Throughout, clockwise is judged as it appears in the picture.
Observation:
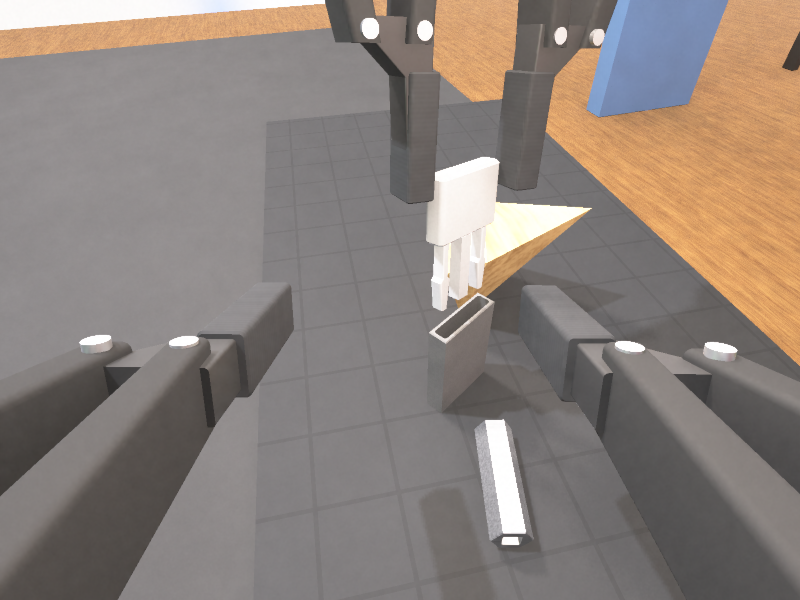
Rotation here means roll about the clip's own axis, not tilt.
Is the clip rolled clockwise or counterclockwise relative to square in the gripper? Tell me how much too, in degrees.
Counterclockwise, 20.9 degrees
